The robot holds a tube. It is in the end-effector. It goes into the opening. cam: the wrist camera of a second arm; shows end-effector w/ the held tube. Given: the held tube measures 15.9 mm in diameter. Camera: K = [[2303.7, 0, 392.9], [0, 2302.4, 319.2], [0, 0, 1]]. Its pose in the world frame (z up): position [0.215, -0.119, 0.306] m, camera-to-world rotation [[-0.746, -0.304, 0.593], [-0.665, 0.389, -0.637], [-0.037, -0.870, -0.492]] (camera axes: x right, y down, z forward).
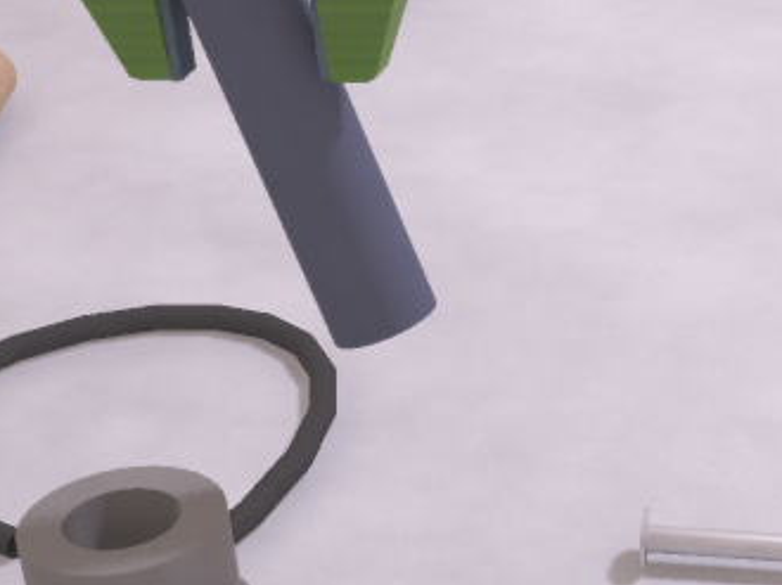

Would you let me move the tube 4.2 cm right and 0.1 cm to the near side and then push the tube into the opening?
Not yet. That move goes the wrong way. Tilt the tube's back end 15° right and 9° to the near side, pivoting on its tip. Move the tube 4.2 cm left and 0.1 cm to the near side. Then guide it straight in.

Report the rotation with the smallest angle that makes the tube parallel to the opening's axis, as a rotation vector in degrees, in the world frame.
[6, -16, -1]

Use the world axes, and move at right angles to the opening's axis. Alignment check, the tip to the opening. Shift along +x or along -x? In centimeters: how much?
+x, 2.7 cm

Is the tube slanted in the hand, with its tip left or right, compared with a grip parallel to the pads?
right

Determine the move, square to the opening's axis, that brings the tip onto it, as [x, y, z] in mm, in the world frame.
[26.5, 32.8, -2.8]

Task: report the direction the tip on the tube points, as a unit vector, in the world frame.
[-0.38, -0.10, -0.92]
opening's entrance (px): (121, 518)
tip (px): (385, 322)
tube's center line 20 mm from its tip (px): (331, 198)
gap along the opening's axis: 2.4 cm
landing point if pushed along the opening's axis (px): (404, 468)
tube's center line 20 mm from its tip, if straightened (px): (368, 194)
